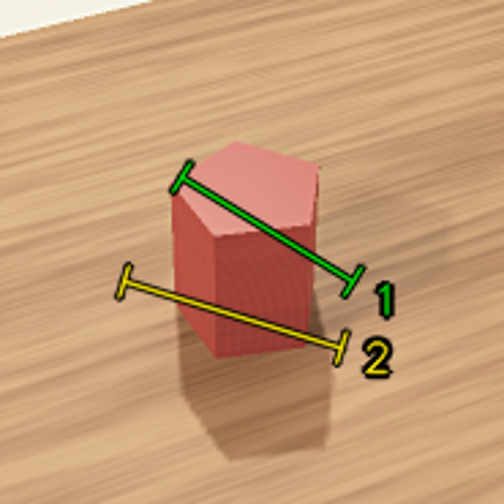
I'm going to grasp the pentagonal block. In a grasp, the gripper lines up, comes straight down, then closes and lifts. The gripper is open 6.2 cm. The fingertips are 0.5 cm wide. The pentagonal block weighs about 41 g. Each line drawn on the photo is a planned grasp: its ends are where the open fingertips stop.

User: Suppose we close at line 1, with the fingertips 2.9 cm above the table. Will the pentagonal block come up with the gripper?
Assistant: Yes
